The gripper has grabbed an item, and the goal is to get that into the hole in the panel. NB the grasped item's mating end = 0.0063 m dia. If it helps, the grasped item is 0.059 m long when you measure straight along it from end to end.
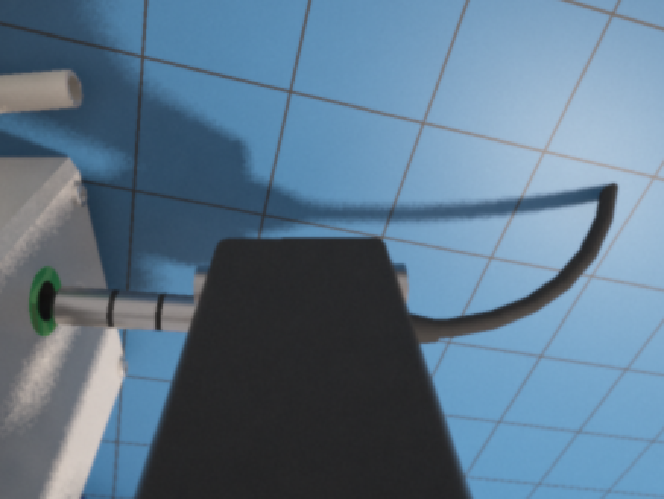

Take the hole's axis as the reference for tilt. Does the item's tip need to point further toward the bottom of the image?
Yes

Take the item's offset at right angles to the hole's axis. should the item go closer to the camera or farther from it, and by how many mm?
farther from the camera, 0.9 mm

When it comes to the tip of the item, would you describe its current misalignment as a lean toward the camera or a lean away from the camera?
Toward

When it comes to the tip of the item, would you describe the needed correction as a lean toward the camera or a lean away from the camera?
Away

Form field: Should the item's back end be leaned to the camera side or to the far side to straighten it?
The back end should be leaned 4.3° to the camera side.
